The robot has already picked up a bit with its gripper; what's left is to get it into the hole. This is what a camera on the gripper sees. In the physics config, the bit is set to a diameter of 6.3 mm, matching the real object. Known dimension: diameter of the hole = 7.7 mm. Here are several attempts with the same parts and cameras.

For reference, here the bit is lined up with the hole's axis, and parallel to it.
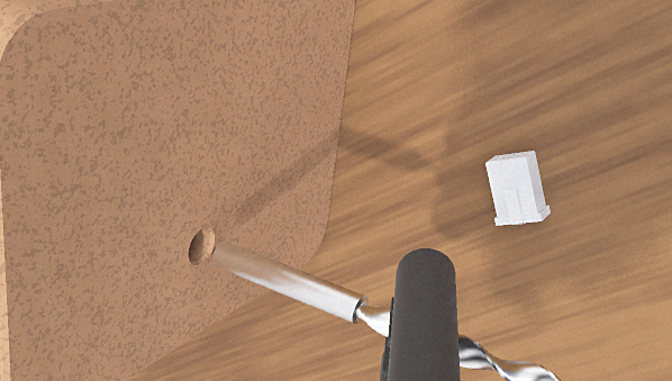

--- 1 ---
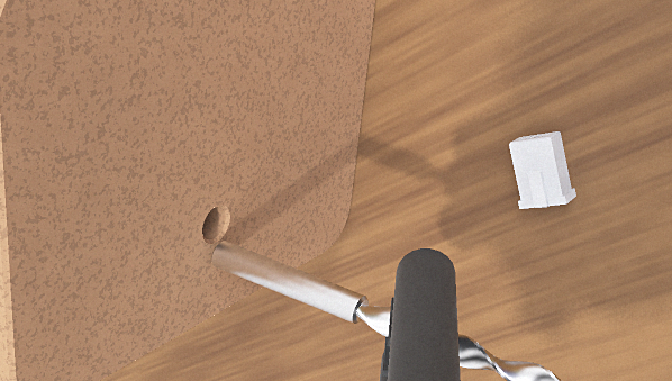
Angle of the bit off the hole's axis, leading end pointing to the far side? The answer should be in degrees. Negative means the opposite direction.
-3

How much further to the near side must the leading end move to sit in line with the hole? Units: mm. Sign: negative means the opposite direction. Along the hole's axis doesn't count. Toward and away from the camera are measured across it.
3.5
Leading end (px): (218, 253)
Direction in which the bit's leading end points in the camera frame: [-0.90, -0.32, 0.30]

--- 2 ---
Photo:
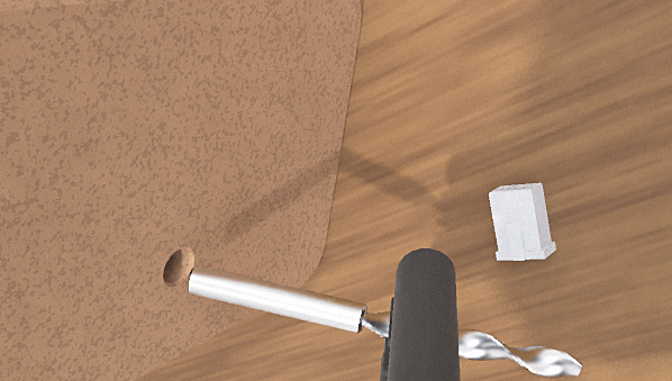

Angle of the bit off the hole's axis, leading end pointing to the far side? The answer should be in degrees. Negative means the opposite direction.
-16

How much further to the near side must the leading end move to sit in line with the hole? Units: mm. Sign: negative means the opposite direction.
-1.5
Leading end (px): (191, 278)
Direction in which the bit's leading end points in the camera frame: [-0.97, -0.22, 0.03]

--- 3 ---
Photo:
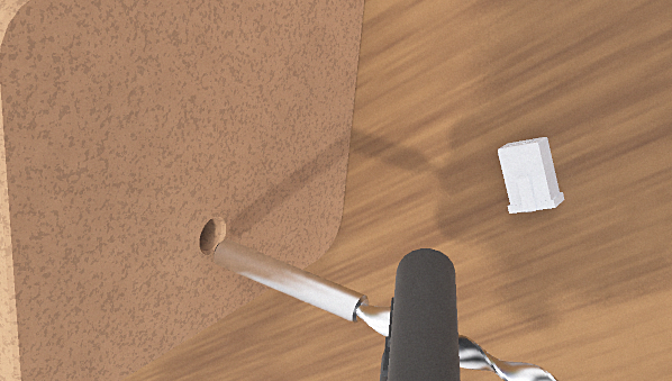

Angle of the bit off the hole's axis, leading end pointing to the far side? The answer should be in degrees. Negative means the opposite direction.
-2

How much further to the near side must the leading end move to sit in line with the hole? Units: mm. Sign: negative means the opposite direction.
0.6
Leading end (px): (220, 251)
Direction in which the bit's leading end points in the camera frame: [-0.89, -0.33, 0.31]

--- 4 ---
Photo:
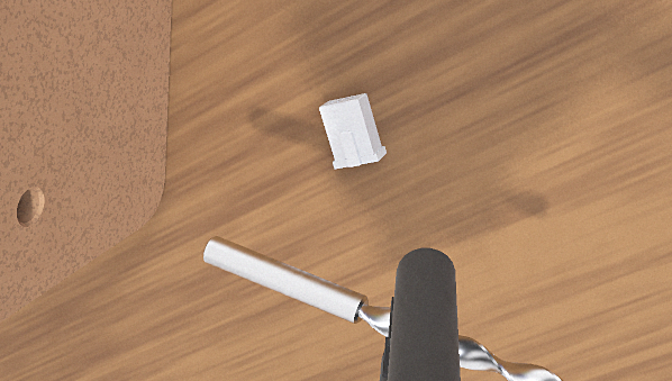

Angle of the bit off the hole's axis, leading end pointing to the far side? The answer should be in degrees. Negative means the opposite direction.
2

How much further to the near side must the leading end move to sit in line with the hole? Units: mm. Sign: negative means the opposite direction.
3.4
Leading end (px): (209, 248)
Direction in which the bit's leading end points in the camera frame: [-0.92, -0.35, 0.18]

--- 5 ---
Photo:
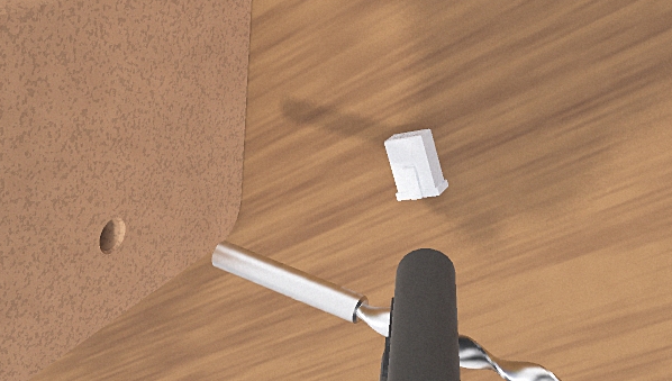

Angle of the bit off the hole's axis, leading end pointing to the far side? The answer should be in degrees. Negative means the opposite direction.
4

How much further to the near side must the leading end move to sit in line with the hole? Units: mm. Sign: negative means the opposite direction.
-5.2
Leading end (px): (218, 253)
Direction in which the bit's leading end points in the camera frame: [-0.90, -0.32, 0.30]

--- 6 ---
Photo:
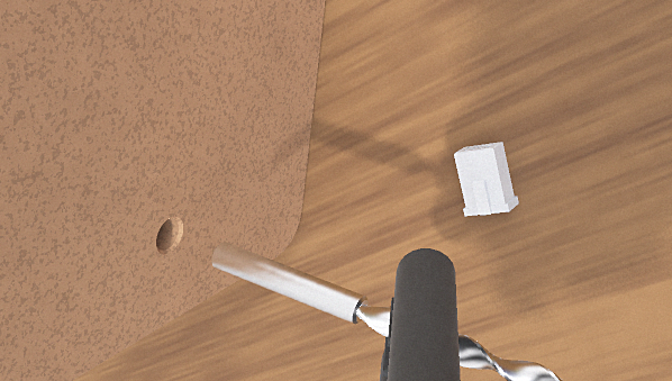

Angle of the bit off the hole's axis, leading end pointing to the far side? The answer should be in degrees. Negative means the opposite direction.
0

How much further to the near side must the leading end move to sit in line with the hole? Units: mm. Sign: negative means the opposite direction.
0.4
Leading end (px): (218, 254)
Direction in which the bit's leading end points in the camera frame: [-0.90, -0.32, 0.30]

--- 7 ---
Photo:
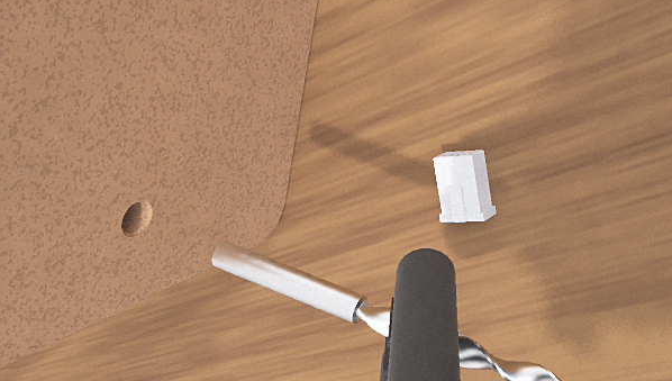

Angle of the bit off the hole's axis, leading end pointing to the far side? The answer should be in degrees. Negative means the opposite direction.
-1

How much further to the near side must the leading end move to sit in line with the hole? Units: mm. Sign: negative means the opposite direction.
3.3
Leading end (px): (218, 253)
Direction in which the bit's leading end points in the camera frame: [-0.90, -0.32, 0.30]
